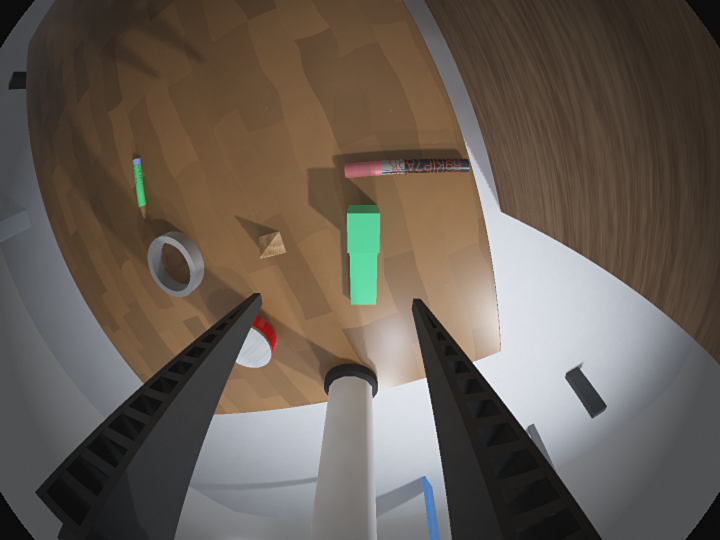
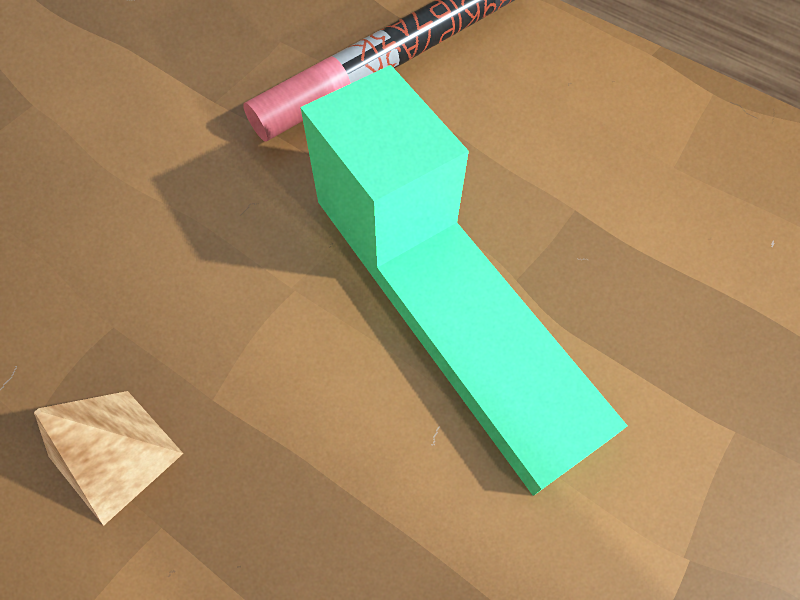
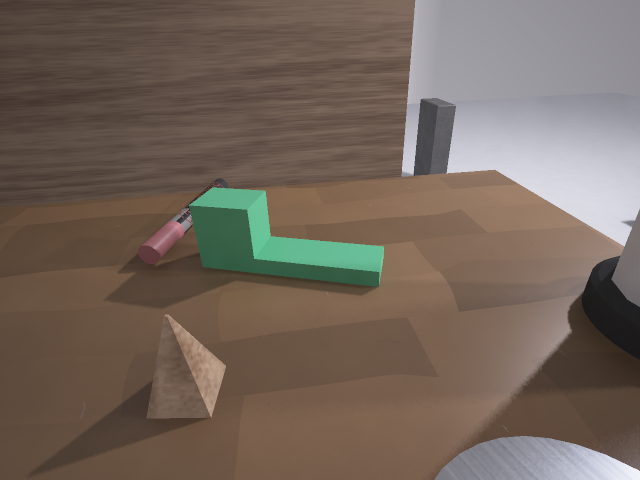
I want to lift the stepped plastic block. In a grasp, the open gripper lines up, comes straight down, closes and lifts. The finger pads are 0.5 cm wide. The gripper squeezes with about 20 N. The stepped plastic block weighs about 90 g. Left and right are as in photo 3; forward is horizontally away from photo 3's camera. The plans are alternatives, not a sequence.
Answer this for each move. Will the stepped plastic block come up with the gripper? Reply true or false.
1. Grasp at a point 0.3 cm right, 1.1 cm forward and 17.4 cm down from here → true
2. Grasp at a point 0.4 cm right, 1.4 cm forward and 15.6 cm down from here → false
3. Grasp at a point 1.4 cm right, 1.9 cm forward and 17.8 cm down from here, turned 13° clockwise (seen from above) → true
